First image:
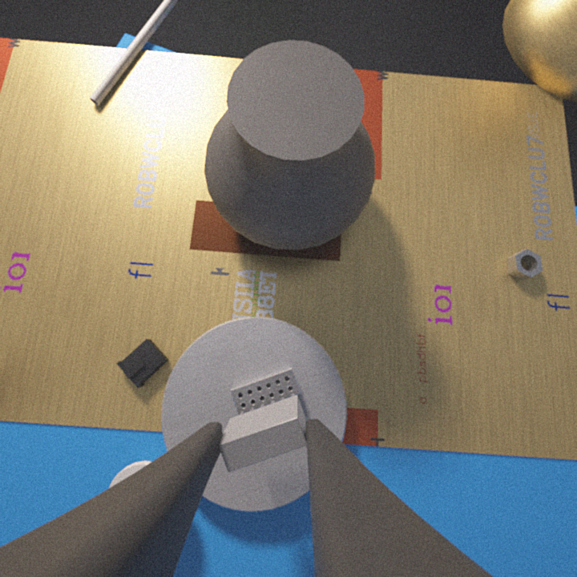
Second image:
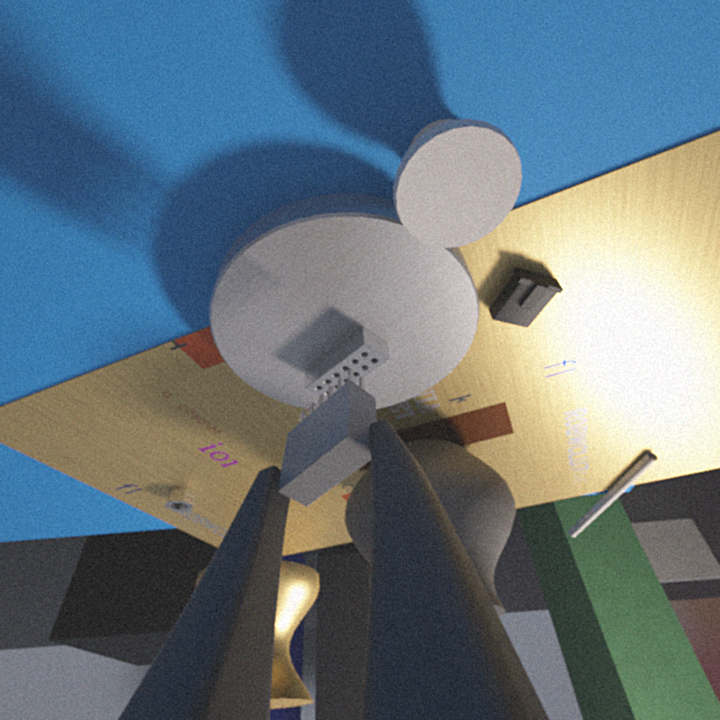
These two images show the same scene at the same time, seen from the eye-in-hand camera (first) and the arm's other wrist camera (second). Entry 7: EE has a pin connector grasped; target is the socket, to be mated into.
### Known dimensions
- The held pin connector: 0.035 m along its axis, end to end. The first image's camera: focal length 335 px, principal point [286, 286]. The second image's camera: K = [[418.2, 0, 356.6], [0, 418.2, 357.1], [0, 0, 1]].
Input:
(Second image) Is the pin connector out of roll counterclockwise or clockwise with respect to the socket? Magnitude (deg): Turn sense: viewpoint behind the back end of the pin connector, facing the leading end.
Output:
1 degree counterclockwise
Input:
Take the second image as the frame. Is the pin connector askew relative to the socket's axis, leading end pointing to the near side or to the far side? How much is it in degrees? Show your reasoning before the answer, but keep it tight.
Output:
If it were straight, the pin connector would be seen about 52° from end-on
It's seen about 40° from end-on
Its back end leans 52 - 40 = 12° to the near side, so its leading end points to the far side
Final answer: 12 degrees to the far side
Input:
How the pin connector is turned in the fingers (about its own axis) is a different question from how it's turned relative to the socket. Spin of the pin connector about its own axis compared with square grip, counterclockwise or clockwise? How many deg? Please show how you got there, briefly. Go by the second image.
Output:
Across its leading end, its midline runs from [324, 390] to [339, 401]
Square in the fingers, that would run from [326, 389] to [337, 402]
So it's rolled about 17° counterclockwise
Final answer: 17 degrees counterclockwise
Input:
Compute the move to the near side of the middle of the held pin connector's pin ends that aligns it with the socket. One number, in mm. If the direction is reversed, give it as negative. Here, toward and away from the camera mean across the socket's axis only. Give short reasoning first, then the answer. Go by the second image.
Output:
Leading end at [331, 396], socket at [345, 375]
Gap along the axis ≈ 13.5 mm
Pushed straight in, it lands at [331, 367]
Its miss has a component of 8.0 px to the near side
Scale that way ≈ 1.73 px/mm
Offset = 8.0 / 1.73 = 4.6 mm
Final answer: -4.6
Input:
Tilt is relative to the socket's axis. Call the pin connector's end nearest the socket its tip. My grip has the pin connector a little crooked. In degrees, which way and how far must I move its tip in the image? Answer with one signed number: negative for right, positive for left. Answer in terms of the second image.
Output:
3°
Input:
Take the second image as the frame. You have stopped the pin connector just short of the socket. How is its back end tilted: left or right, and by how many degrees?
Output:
Left, 3°
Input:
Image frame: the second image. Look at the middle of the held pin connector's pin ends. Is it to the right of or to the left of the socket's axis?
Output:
Left
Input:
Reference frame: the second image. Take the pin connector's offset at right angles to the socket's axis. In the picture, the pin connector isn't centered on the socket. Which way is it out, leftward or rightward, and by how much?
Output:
Leftward, 5.3 mm
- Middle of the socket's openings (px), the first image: [265, 391]
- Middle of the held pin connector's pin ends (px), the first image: [269, 409]
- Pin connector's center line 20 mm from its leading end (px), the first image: [266, 428]
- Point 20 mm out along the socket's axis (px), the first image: [264, 396]
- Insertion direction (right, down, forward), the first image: [-0.03, 0.20, 0.98]
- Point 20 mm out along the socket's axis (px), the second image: [347, 418]
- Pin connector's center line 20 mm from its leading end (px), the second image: [328, 437]
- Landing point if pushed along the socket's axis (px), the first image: [270, 405]
